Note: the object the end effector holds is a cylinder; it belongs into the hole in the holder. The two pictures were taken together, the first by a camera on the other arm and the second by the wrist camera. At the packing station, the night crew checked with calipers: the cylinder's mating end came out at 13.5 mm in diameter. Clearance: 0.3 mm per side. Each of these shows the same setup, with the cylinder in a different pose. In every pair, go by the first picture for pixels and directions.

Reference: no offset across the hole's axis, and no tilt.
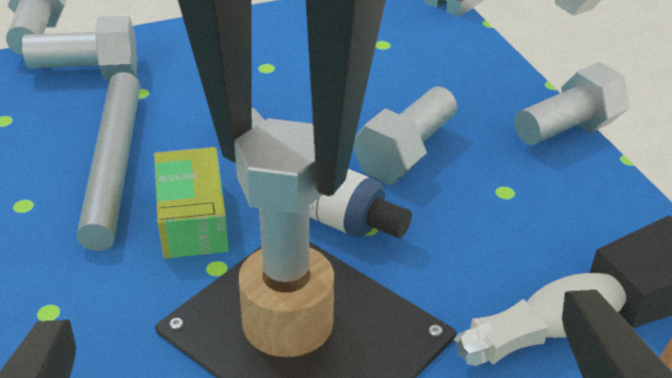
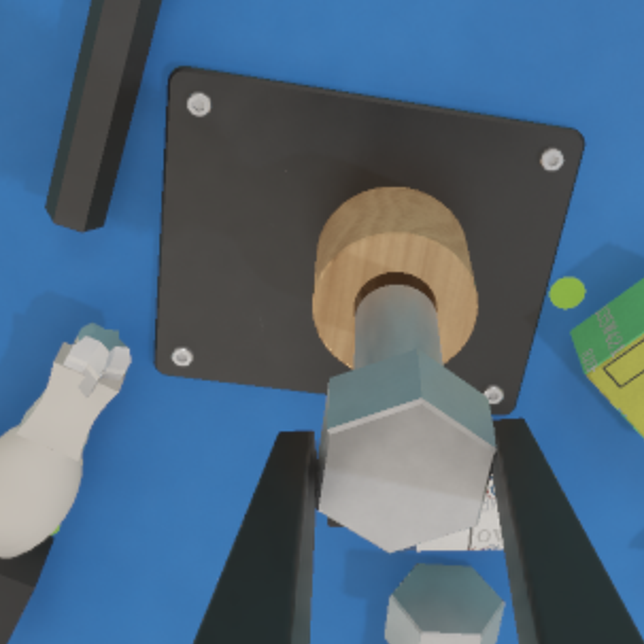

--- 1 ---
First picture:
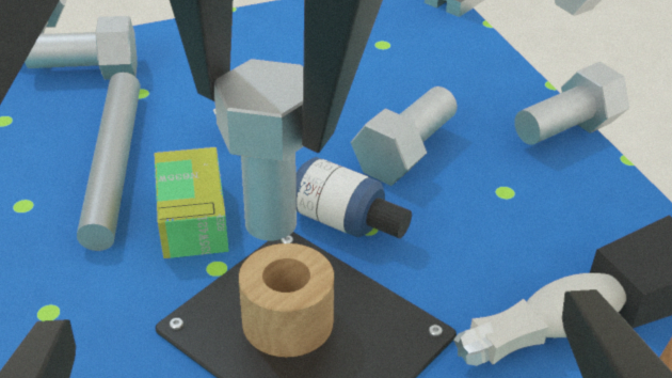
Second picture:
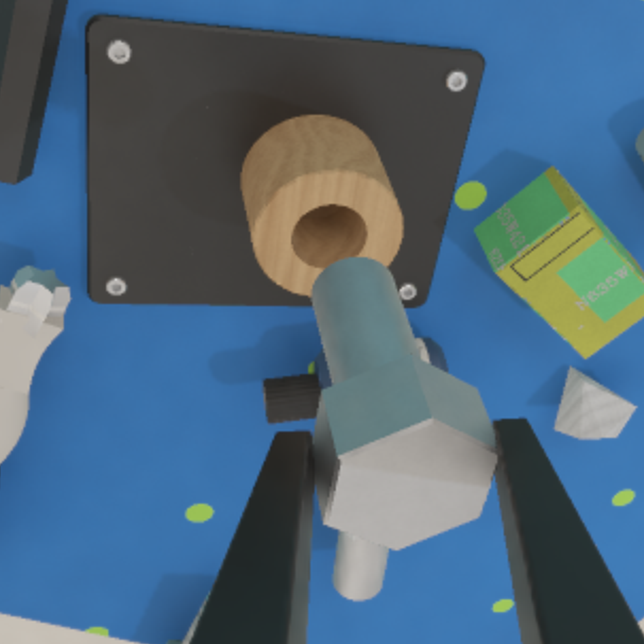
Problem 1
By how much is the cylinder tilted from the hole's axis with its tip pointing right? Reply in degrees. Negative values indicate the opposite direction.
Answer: 0
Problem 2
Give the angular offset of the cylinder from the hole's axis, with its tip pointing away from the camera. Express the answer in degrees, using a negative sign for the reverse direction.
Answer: 0
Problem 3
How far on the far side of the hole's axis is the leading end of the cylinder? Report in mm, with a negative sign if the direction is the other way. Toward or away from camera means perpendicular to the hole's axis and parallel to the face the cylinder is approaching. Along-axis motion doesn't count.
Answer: -6
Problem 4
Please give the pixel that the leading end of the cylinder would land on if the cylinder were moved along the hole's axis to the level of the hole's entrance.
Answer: (274, 290)

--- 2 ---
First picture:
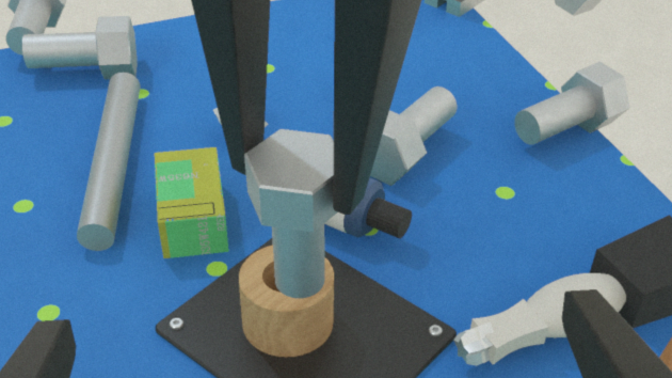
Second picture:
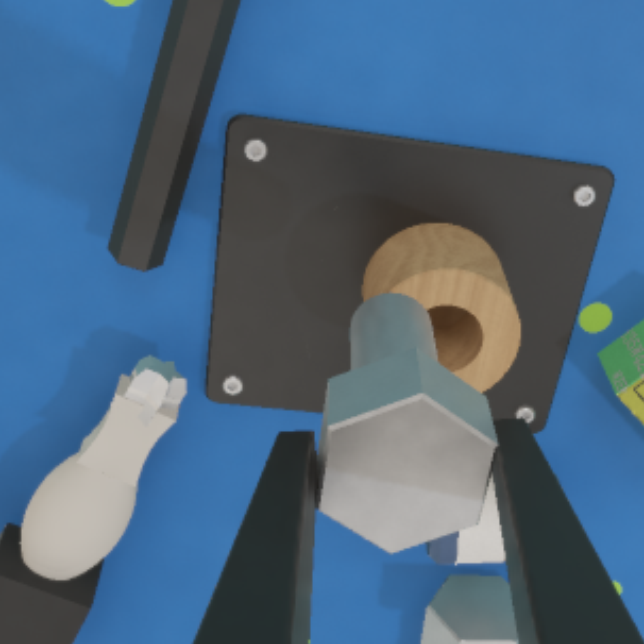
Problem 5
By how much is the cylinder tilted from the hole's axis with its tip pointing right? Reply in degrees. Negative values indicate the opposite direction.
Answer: 1
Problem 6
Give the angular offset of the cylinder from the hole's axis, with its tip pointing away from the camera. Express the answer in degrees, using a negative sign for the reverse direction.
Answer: 3
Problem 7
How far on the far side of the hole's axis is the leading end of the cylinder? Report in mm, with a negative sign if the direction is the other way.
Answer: -13
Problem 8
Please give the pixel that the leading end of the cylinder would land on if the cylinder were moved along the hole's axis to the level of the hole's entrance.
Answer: (300, 306)
